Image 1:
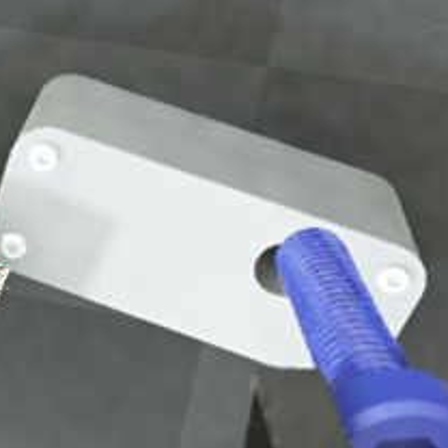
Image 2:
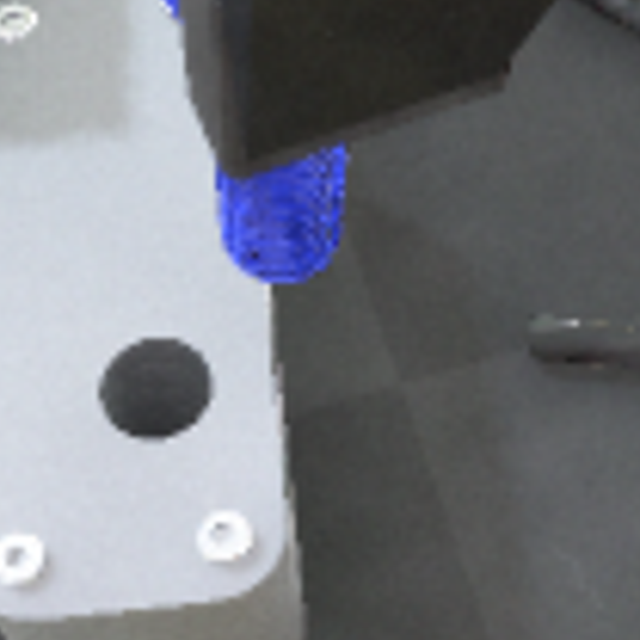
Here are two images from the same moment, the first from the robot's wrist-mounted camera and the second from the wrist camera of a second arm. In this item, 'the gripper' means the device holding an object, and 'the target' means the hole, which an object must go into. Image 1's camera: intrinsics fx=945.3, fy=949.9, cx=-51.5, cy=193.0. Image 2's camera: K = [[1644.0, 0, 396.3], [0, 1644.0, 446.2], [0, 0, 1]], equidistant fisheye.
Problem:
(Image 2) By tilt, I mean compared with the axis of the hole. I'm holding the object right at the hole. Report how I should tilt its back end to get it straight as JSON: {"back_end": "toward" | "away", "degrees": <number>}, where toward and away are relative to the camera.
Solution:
{"back_end": "away", "degrees": 7}

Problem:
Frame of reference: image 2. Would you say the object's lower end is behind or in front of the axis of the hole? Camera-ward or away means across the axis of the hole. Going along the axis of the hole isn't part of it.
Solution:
behind

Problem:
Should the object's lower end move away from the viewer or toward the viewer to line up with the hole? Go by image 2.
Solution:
toward

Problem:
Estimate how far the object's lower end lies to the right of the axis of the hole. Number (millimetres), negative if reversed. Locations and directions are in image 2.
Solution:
13.3

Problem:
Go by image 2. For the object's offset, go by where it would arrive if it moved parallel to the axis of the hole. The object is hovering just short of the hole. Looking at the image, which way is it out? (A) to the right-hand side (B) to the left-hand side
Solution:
A
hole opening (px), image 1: (286, 270)
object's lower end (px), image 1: (310, 256)
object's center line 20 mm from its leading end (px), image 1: (344, 332)
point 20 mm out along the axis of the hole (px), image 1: (294, 337)
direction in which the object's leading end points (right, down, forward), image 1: [0.13, -0.41, 0.90]
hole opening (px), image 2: (155, 388)
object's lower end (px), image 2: (280, 232)
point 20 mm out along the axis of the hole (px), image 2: (122, 277)
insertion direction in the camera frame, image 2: [0.00, 0.41, 0.91]
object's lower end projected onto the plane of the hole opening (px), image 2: (294, 342)
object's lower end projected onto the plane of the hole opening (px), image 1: (300, 198)

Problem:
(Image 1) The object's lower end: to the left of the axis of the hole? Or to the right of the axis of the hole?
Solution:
right

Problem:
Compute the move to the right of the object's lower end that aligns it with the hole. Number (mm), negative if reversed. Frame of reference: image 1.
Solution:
-3.8
